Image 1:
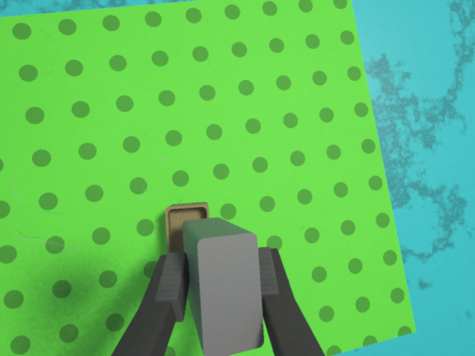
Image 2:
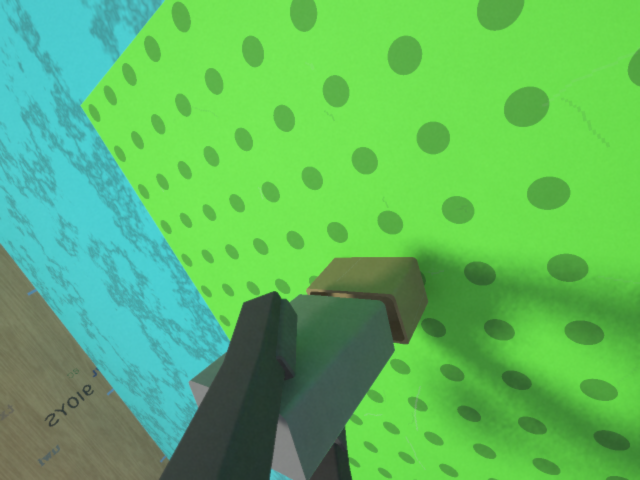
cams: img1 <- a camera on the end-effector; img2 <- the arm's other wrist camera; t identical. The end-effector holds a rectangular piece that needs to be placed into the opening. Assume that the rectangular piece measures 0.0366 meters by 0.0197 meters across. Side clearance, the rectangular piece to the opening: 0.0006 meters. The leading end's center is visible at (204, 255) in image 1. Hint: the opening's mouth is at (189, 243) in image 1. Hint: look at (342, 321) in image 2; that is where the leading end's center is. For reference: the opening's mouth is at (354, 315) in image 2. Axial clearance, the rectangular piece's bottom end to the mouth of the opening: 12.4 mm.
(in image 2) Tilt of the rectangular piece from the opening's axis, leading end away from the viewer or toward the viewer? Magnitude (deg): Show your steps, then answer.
Leading end at (342, 321)
30 mm back along its center line: (290, 376)
If it were straight, that would be at (295, 389)
The difference has a component of 5.5 px toward the viewer
At about 1.54 px/mm, that's 5.5 / 1.54 = 3.6 mm
Its rear end leans asin(3.6 / 30) = 7° that way, so its leading end points away from the viewer
Answer: away, 7 deg
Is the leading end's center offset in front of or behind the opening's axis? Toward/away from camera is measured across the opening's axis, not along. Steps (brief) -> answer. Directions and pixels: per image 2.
Image 2: leading end at (342, 321), opening at (354, 315)
Image 1: leading end at (204, 255), opening at (189, 243)
Let g be the gap along the axis, d the offset away from image 2's camera, and s the offset to the right in image 2
s ≈ -2.1 mm
In image 2 it looks 4.3 mm out along the axis: 0.78 g + 0.62 d + 0.01 s = 4.3
In image 1 it looks 8.7 mm across the axis (right is positive): -0.89 d - 0.45 s = 8.7
Solving: g = 12.5 mm, d = -8.7 mm
Answer: in front
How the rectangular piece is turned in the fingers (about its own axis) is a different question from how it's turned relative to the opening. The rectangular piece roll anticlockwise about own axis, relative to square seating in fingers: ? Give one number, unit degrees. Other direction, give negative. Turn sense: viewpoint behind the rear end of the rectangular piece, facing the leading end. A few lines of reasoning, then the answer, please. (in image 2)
Across its leading end, its midline runs from (336, 296) to (349, 345)
Square in the fingers, that would run from (336, 296) to (349, 345)
So it's rolled about 0°
Answer: 0
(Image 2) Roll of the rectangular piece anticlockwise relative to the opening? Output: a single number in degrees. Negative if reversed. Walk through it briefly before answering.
Across its leading end, its midline runs from (336, 296) to (349, 345)
Matched to the opening, that would run from (336, 296) to (349, 345)
So it's rolled about 0°
Answer: 0
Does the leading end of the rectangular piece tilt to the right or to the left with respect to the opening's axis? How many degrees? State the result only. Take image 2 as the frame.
right, 6 deg
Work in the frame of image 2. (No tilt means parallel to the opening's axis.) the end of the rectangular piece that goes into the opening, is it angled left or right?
right
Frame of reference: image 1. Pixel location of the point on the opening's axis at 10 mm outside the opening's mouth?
(188, 247)
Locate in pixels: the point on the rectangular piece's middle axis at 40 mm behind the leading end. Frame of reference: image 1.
(224, 283)
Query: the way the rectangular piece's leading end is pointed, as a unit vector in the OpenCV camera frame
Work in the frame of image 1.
[-0.28, 0.06, 0.96]
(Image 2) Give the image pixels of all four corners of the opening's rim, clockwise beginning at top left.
(308, 291), (391, 296), (406, 342), (324, 329)
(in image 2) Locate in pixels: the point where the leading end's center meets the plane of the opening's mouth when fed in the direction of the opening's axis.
(357, 300)
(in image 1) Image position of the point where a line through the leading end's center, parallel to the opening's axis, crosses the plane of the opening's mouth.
(204, 249)
